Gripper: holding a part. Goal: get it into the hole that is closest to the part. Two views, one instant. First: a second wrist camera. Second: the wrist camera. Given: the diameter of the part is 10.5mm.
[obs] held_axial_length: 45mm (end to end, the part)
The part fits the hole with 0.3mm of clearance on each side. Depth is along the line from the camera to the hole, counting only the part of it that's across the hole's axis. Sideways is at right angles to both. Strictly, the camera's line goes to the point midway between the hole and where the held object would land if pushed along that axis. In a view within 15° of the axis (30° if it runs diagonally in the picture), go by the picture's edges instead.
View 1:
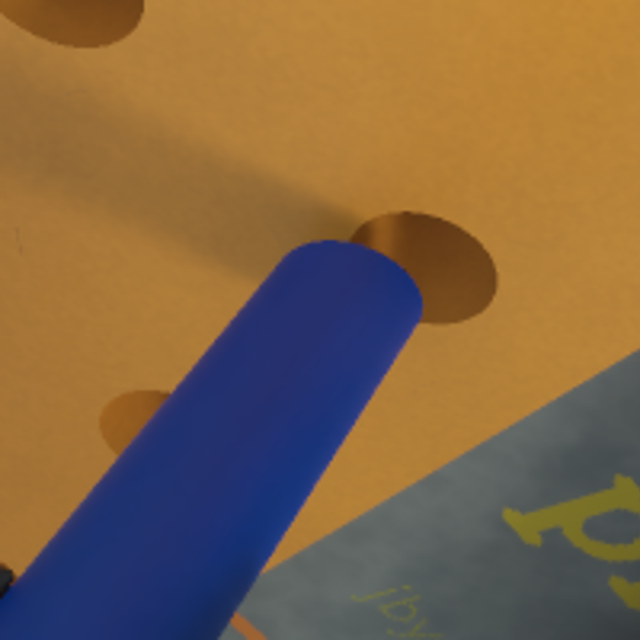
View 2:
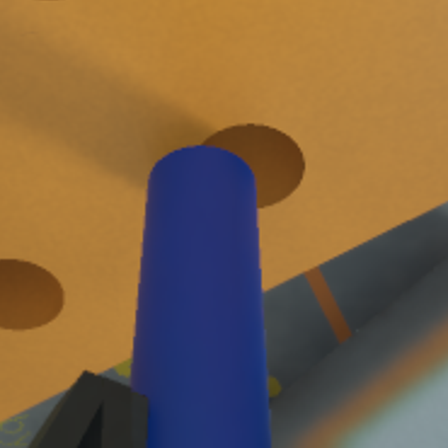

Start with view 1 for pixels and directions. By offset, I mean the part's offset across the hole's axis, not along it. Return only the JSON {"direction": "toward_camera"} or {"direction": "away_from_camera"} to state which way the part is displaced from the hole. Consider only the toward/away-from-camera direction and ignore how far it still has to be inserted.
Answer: {"direction": "away_from_camera"}
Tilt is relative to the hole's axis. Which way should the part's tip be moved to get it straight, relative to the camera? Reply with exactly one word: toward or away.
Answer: away
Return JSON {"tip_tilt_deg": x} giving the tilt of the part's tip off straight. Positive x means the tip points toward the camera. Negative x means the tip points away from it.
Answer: {"tip_tilt_deg": 2}
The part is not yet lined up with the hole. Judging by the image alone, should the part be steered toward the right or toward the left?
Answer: Toward the right
